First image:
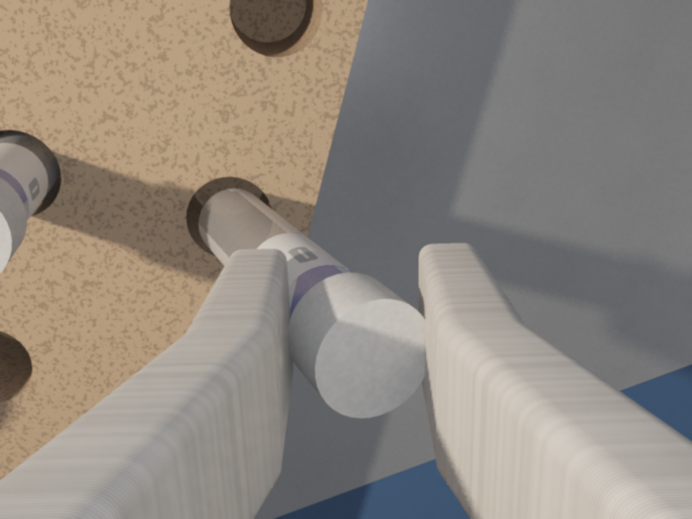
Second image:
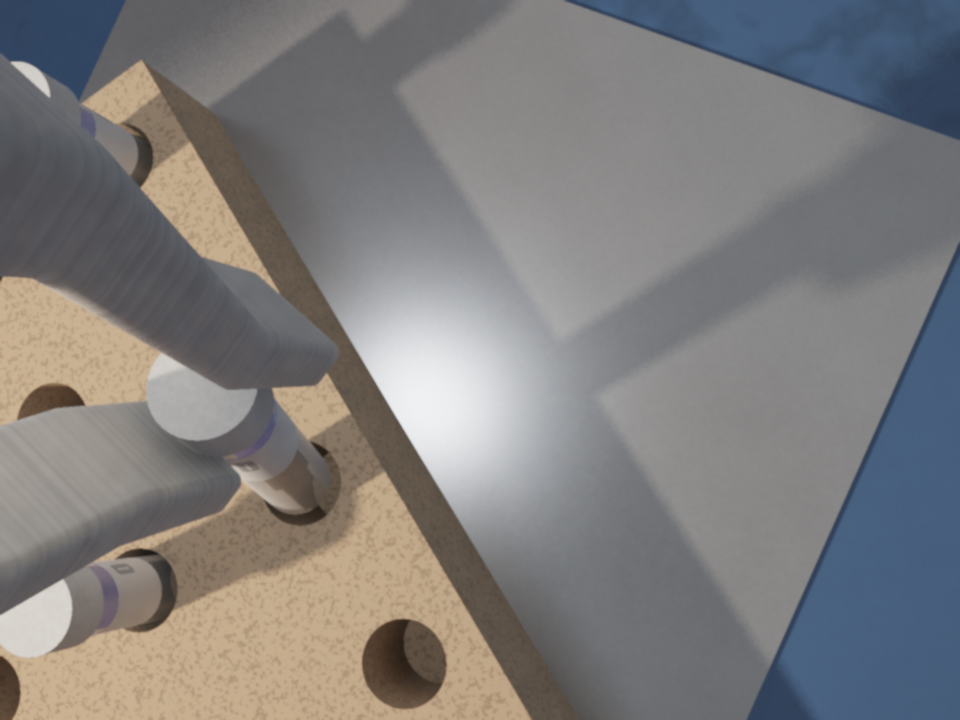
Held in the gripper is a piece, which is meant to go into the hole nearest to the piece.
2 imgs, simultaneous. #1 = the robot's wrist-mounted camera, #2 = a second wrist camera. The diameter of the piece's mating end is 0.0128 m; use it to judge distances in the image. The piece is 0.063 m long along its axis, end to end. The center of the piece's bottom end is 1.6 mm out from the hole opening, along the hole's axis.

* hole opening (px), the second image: (300, 482)
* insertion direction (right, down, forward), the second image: [0.21, 0.12, 0.97]
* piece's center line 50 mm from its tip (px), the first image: (332, 318)
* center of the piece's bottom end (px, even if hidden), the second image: (298, 481)
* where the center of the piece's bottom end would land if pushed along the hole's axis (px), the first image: (230, 218)
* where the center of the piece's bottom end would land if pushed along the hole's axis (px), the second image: (301, 481)
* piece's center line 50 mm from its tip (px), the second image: (227, 411)
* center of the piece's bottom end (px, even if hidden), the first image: (231, 220)
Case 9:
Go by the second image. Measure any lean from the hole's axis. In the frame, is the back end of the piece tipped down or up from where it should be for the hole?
up
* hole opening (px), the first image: (229, 218)
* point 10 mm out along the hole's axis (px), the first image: (230, 235)
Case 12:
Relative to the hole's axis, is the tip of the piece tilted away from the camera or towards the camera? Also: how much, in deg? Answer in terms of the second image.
away, 9°
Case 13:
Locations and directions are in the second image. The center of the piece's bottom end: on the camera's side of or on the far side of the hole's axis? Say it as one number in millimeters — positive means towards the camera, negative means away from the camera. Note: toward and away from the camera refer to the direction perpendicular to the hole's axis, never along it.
0.1
